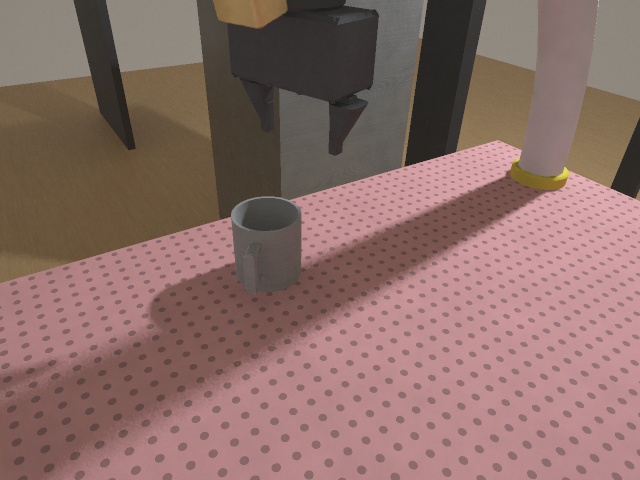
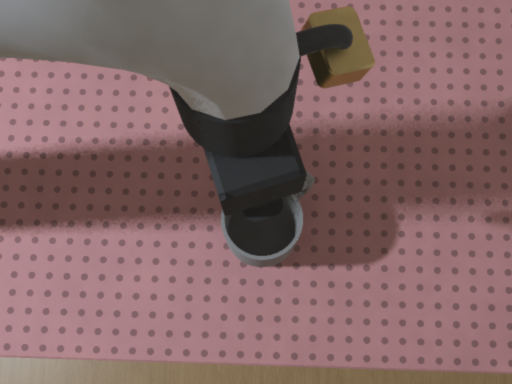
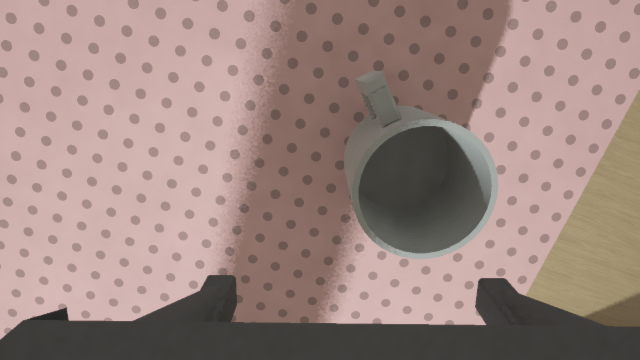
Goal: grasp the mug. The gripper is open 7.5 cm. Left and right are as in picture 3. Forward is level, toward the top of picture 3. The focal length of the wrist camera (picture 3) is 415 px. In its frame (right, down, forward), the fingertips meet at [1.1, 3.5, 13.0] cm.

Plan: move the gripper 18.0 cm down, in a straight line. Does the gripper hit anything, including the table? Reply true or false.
true

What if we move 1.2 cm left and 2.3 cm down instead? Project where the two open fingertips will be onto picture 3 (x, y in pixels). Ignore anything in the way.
[216, 258] and [421, 261]

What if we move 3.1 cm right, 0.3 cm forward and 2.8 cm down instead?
[334, 246] and [533, 248]
